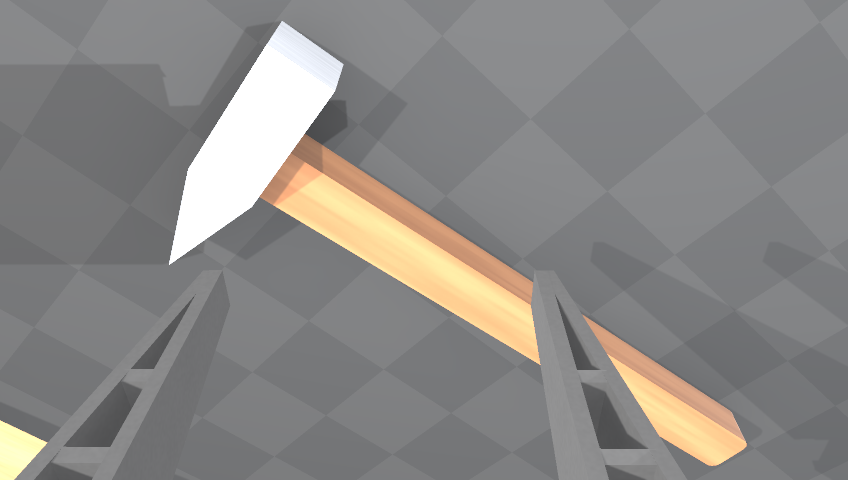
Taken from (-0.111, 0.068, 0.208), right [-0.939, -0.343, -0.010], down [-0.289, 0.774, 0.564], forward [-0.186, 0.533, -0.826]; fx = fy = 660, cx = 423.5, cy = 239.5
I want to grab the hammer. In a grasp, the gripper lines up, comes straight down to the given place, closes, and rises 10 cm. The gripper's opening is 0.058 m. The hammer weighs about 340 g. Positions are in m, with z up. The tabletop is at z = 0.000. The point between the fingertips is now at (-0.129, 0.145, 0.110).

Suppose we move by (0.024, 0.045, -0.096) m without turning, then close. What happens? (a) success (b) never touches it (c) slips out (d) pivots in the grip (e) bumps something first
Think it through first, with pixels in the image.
Open fingertips: (205, 188) and (375, 188)
Their height above the table: 0.014 m
Way in: a finger hits the hammer at (199, 213).
Answer: e
